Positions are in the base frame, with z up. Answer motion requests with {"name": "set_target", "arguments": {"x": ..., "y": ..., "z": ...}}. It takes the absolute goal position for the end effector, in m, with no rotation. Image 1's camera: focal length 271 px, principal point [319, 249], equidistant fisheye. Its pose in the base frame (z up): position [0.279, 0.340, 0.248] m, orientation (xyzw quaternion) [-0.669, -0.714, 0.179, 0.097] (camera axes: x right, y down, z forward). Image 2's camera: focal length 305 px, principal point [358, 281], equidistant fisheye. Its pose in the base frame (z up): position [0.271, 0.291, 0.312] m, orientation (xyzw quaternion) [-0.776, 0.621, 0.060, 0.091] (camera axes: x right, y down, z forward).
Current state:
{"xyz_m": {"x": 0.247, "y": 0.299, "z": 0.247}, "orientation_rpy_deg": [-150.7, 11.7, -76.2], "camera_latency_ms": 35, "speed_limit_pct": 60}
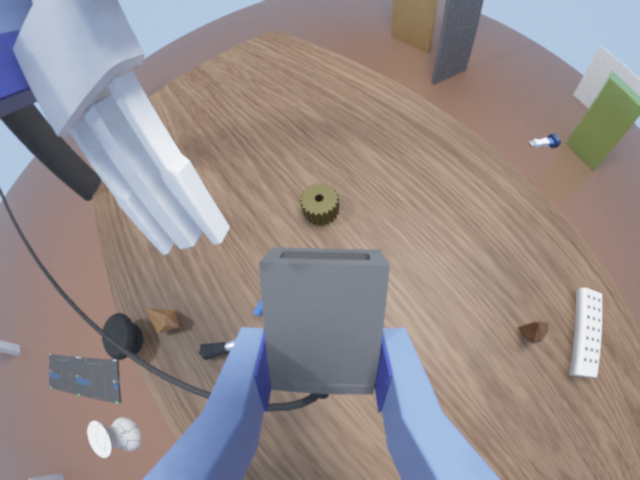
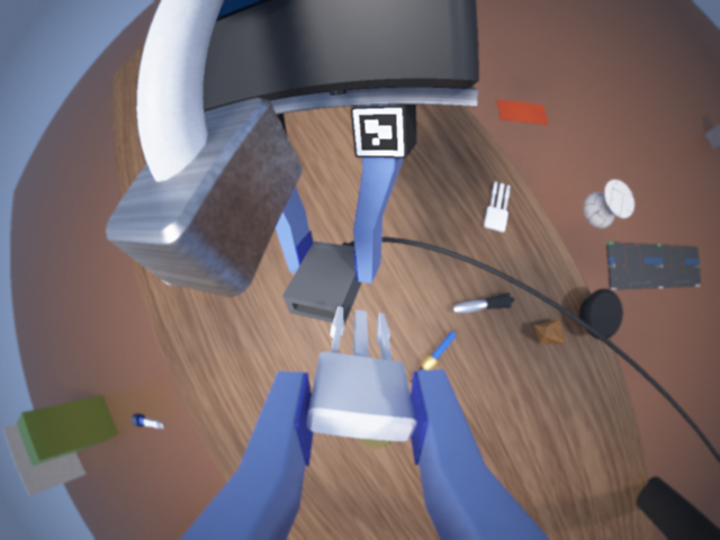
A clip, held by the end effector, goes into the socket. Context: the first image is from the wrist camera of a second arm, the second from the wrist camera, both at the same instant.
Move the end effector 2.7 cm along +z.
{"name": "set_target", "arguments": {"x": 0.247, "y": 0.299, "z": 0.274}}

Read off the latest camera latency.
35 ms

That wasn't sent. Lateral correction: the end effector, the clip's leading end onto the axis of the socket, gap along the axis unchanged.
{"name": "set_target", "arguments": {"x": 0.238, "y": 0.322, "z": 0.235}}
